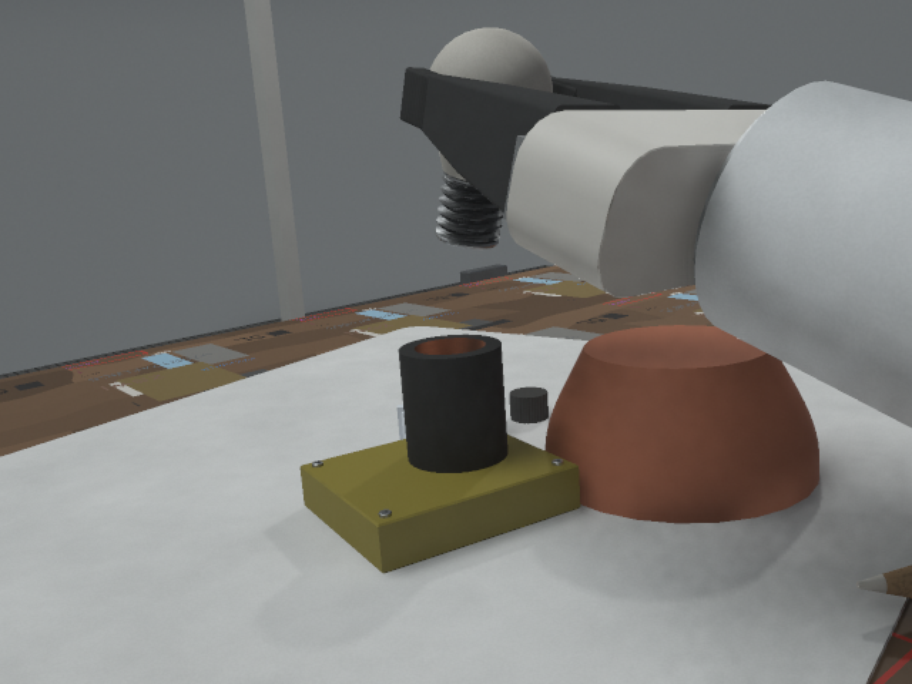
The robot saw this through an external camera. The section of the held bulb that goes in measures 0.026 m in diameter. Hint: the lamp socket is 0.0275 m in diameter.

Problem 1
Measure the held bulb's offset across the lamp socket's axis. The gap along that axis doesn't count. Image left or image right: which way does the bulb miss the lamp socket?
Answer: Image right

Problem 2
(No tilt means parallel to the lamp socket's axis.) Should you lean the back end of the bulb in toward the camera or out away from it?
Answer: away

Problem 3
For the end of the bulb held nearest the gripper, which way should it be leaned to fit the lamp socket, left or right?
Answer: left

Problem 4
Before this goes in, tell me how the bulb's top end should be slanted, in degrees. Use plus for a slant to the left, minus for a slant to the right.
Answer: +12.0°

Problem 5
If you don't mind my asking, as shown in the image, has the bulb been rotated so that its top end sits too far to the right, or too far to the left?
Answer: Its top end sits 12.0° too far to the right.

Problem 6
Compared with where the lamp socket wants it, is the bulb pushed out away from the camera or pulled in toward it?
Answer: Pushed out
